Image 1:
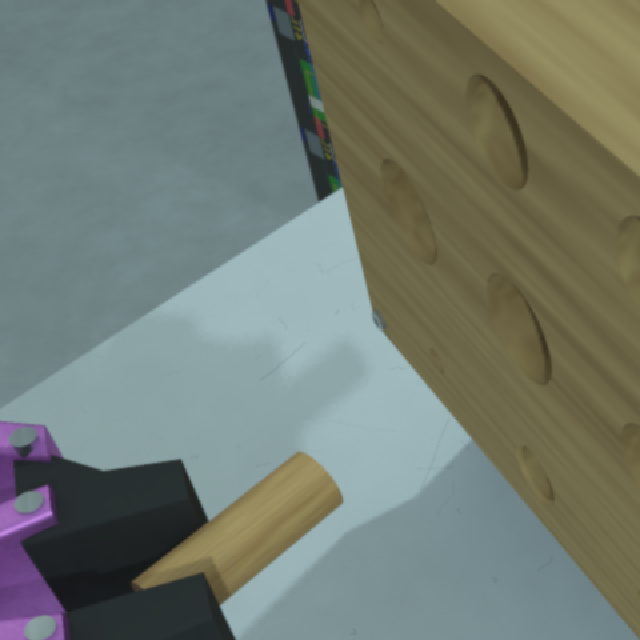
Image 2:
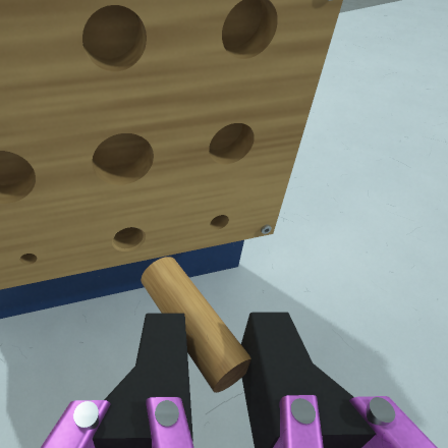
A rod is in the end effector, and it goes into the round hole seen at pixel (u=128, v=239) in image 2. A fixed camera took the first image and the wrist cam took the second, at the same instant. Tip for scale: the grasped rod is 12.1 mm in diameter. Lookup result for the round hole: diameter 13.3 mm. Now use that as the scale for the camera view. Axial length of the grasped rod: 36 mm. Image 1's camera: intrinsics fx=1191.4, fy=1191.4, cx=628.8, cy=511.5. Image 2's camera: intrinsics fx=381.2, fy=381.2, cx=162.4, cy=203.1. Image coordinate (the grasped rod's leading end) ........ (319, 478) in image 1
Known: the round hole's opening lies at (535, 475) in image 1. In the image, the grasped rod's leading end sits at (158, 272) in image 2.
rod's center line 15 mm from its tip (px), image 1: (253, 531)
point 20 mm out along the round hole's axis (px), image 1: (453, 518)
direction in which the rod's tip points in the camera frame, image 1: [0.63, -0.62, 0.46]
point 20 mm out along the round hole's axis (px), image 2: (139, 275)
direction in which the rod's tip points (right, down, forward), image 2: [-0.51, -0.59, 0.62]
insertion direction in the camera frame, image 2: [-0.26, -0.65, 0.71]
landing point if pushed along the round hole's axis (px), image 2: (129, 182)
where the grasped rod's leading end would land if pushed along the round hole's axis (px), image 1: (527, 375)
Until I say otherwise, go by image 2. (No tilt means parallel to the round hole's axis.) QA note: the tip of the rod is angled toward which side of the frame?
Left
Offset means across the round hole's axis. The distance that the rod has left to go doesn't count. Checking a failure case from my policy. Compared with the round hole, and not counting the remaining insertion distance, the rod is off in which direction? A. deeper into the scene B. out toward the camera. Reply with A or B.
B
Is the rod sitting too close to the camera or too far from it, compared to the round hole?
Too close
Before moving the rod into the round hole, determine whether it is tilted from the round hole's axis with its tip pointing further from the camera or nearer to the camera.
nearer
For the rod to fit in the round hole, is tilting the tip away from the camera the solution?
Yes
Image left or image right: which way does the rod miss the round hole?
Image right
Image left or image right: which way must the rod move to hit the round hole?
Image left
